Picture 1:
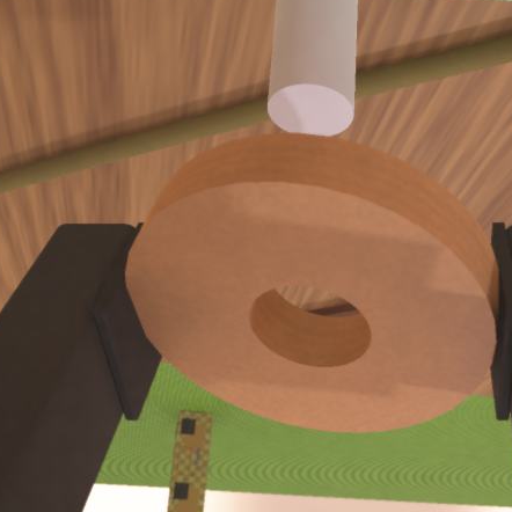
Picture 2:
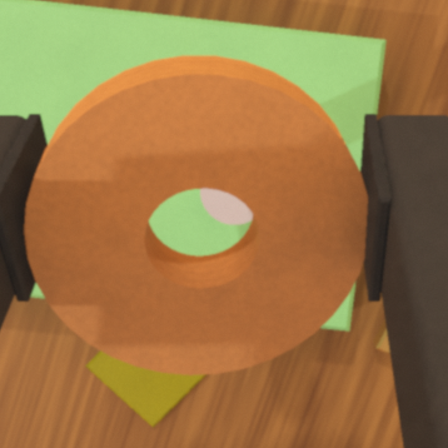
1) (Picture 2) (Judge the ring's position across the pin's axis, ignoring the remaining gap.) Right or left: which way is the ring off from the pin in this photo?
It's off to the left.

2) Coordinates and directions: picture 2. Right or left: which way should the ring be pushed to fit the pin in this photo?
It should be pushed to the right.

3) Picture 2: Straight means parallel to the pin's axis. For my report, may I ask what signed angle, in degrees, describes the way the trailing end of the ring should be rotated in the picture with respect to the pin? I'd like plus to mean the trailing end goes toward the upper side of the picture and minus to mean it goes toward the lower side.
+19°

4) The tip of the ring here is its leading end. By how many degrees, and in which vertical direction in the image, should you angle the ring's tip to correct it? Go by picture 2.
19° down

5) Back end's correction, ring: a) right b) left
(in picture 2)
b

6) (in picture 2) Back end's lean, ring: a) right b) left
a

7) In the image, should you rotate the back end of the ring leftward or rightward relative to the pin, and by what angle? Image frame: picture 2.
Leftward, 7°
